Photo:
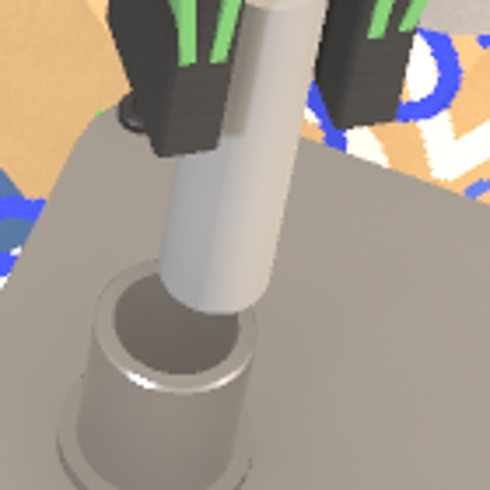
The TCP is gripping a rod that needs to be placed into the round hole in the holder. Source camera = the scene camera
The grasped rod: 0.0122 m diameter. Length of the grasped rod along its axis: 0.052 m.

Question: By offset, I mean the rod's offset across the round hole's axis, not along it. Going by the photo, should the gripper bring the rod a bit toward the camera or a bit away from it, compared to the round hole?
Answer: A bit toward the camera, 7.3 mm.
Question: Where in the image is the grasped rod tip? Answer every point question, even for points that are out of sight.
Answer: (213, 268)
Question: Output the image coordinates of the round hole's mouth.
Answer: (176, 323)
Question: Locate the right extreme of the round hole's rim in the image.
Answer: (238, 335)
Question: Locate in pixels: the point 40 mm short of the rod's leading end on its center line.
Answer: (259, 36)
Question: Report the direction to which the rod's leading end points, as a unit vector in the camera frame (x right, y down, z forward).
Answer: [-0.02, 0.66, 0.75]
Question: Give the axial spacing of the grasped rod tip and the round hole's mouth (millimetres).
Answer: 1.2 mm
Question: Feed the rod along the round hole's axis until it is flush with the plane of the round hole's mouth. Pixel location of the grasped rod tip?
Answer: (212, 274)
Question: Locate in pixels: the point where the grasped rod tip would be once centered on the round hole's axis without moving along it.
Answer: (177, 316)
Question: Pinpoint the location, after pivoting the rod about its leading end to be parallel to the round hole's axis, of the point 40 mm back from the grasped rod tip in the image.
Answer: (259, 36)
